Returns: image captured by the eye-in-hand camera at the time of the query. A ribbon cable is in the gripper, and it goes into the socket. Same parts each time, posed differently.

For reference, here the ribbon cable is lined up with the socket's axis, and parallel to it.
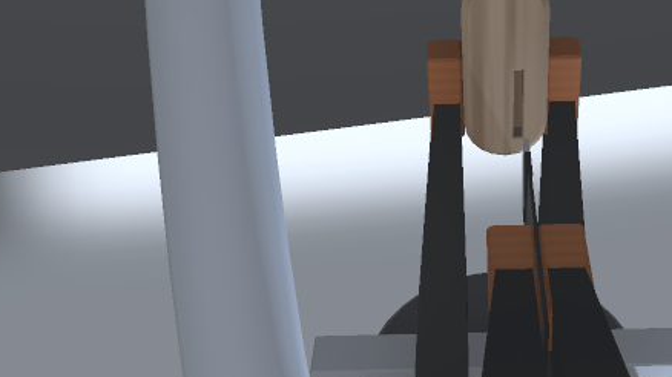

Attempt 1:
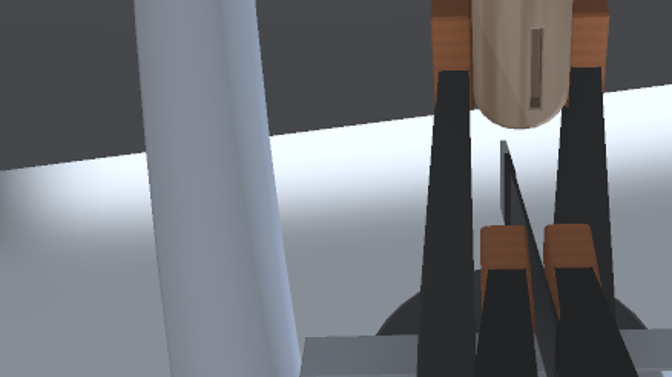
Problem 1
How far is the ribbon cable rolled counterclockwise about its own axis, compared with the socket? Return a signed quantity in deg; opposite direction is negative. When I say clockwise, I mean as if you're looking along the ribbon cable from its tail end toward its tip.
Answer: 0
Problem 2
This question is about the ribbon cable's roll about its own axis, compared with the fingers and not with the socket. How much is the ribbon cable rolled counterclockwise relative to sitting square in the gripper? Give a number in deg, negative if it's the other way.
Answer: 0
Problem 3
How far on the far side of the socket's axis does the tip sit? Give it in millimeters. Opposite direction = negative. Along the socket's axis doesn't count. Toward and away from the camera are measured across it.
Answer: +17.1
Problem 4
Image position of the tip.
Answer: (503, 175)
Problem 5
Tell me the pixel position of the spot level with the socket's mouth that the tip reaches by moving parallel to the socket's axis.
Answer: (501, 157)
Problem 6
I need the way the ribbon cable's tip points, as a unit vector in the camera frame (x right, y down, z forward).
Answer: [-0.13, -0.56, 0.82]
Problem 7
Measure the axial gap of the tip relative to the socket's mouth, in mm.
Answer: 5.4

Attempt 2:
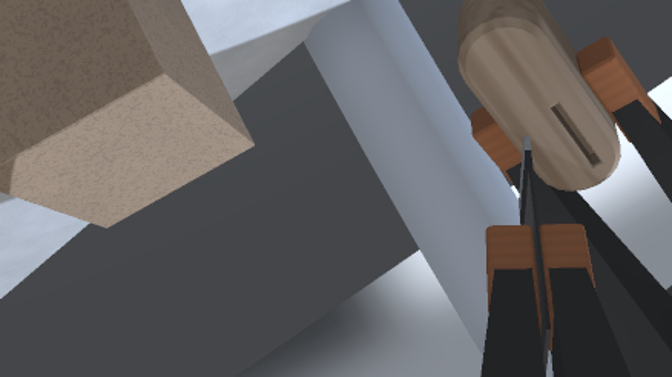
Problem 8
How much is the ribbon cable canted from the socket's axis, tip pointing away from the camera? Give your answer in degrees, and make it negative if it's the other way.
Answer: -1
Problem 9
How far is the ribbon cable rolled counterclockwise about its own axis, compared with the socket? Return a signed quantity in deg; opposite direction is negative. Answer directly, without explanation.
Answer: -36
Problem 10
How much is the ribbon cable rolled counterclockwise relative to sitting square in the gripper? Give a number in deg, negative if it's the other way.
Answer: -3
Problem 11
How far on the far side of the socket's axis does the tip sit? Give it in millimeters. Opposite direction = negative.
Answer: +0.6
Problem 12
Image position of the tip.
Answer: (523, 171)
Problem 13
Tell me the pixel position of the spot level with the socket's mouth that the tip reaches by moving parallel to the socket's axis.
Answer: (521, 147)
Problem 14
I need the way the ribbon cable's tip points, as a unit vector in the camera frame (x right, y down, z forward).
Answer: [-0.01, -0.59, 0.81]
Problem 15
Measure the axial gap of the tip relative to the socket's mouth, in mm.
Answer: 7.5

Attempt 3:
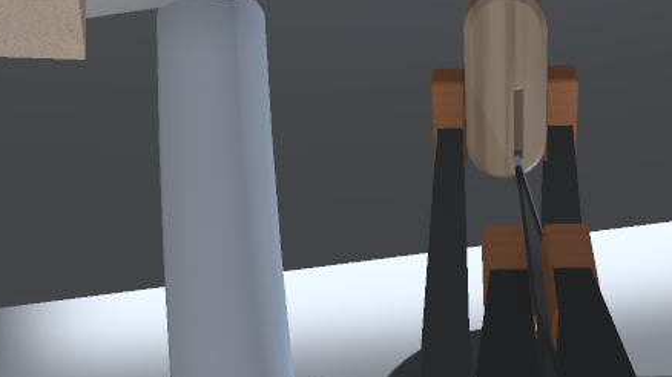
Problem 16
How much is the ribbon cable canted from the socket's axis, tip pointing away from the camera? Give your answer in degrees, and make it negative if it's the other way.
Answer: 0
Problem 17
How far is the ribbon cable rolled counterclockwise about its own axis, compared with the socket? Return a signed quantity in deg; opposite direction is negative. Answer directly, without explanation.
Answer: +16
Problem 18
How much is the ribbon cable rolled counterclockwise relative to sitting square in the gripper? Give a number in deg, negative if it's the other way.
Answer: +16
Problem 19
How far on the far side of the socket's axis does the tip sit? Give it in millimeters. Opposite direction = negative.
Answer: 0.0
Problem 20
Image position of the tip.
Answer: (527, 191)
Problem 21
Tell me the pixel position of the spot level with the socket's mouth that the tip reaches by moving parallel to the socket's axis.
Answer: (518, 124)
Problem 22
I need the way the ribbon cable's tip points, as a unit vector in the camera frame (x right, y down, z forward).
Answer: [-0.01, -0.45, 0.90]
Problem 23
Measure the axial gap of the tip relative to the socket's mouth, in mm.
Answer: 29.2

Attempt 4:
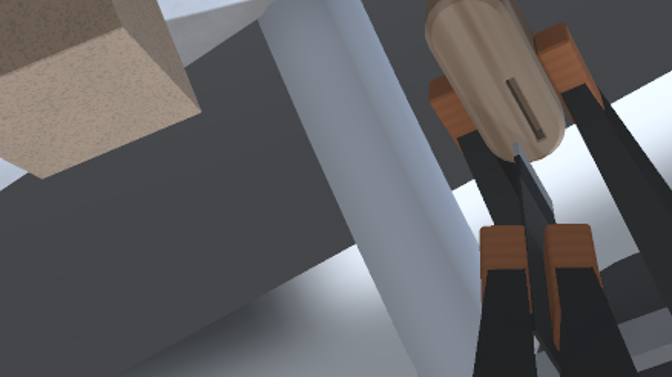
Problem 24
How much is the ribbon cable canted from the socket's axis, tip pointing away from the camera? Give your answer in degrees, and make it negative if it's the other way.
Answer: 0
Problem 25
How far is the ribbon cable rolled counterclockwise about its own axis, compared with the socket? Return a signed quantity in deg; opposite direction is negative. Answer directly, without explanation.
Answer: 0
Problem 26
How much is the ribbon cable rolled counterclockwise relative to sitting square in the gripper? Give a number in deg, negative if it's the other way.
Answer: +25
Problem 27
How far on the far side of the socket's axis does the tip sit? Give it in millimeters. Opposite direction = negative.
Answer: -0.2
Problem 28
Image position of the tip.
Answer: (533, 173)
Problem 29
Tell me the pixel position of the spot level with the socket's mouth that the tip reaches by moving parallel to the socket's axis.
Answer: (525, 109)
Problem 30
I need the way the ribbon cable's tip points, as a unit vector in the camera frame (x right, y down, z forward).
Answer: [-0.01, -0.57, 0.82]
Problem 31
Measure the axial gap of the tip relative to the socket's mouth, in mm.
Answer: 21.5

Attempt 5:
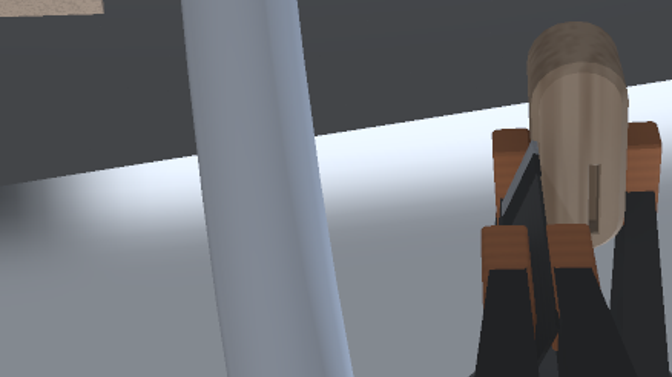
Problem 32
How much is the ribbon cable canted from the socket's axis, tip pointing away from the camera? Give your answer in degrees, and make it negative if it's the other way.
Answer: 0
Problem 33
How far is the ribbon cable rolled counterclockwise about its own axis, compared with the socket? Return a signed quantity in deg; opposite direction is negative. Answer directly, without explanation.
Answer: -24
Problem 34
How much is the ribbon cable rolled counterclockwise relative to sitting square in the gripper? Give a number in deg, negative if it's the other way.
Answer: -21
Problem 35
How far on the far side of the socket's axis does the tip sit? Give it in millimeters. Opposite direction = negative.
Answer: -8.0
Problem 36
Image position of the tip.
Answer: (518, 173)
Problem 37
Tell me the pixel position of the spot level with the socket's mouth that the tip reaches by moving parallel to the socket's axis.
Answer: (518, 172)
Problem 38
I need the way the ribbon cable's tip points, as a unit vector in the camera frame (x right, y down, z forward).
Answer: [-0.01, -0.57, 0.82]
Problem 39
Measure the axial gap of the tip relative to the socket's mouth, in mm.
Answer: 0.3

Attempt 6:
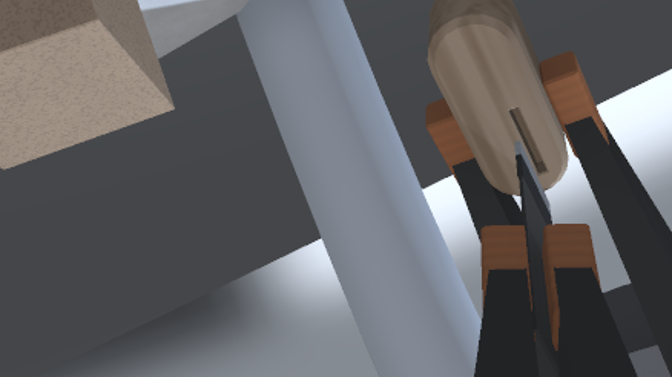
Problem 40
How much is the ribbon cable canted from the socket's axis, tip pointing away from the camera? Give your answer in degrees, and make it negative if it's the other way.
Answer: 0
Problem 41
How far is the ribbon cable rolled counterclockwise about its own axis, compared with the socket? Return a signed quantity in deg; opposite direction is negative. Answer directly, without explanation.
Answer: 0
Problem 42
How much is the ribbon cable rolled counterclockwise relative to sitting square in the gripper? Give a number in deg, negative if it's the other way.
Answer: +22
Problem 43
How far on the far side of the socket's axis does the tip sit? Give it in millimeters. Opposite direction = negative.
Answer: -0.1
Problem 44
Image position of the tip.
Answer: (532, 173)
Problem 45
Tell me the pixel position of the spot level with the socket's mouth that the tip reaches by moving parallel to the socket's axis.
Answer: (528, 141)
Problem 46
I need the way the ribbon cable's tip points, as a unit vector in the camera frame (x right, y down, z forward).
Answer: [-0.01, -0.57, 0.82]
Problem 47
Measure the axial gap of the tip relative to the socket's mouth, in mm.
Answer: 10.1

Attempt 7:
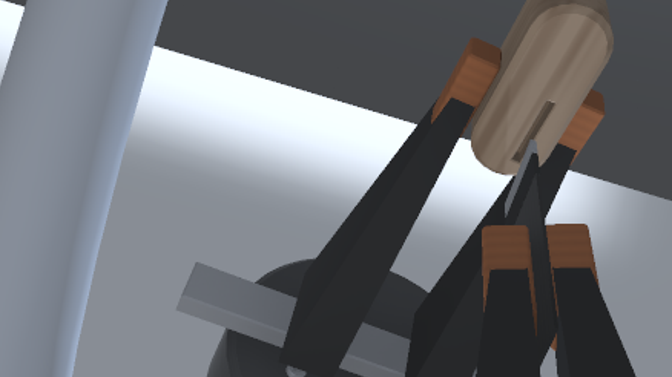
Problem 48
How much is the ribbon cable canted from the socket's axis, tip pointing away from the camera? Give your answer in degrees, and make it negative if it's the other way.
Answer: -1
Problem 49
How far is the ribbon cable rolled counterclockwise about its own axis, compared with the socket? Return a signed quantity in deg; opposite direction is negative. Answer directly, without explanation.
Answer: +9
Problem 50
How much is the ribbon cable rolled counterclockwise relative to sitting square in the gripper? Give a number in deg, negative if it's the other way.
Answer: -18
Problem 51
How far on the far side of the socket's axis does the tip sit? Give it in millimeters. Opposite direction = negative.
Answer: -5.2
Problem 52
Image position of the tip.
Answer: (520, 173)
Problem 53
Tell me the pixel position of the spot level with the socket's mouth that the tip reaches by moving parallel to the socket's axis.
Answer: (519, 110)
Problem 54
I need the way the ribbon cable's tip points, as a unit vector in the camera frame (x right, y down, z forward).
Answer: [-0.01, -0.57, 0.82]
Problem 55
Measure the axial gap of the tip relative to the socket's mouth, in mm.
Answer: 22.1
